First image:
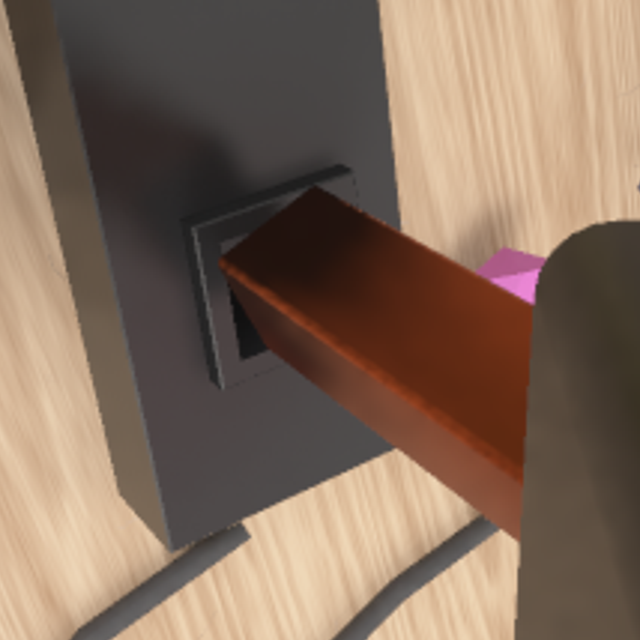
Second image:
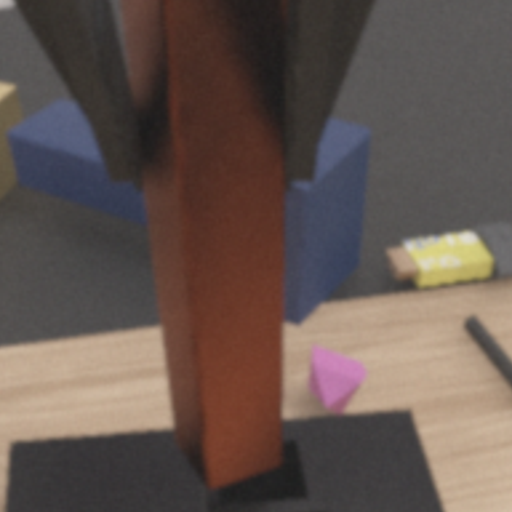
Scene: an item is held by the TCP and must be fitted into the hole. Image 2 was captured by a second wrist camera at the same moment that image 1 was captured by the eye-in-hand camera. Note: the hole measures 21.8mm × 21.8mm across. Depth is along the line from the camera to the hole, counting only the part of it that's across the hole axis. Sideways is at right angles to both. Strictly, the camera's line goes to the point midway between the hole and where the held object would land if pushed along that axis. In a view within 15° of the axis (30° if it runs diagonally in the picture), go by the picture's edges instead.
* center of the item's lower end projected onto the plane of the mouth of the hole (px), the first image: (259, 246)
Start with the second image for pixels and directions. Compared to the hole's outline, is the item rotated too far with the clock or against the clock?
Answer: against
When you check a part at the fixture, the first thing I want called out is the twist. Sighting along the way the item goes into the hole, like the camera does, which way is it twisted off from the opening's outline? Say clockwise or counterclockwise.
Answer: counterclockwise
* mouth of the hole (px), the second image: (260, 472)
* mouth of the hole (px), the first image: (289, 281)
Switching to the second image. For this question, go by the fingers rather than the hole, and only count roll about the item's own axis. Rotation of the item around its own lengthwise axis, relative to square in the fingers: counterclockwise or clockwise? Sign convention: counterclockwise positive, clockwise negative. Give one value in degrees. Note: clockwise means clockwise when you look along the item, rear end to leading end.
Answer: +27
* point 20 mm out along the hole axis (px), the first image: (354, 325)
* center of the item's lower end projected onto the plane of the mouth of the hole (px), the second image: (230, 486)
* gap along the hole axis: 11.0 mm
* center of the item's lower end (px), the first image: (294, 269)
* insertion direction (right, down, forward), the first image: [-0.54, -0.34, 0.77]
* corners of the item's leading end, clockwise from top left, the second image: (173, 438), (247, 414), (284, 463), (207, 490)
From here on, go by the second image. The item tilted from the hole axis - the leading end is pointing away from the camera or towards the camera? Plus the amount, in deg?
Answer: 0 degrees
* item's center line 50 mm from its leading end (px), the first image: (494, 401)
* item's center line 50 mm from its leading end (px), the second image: (215, 235)
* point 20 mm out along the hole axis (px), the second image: (258, 404)
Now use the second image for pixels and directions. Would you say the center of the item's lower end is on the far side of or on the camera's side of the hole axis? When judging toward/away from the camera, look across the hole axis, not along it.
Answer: camera's side
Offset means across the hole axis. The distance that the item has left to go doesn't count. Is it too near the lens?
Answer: Yes
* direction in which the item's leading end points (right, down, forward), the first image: [-0.54, -0.34, 0.77]
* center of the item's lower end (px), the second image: (228, 450)
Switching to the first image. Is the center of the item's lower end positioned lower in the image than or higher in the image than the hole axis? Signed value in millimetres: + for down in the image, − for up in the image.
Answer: -2.0
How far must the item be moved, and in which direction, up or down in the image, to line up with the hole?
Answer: 2.0 mm down
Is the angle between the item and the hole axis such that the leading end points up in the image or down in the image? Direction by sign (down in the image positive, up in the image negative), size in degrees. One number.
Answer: 0
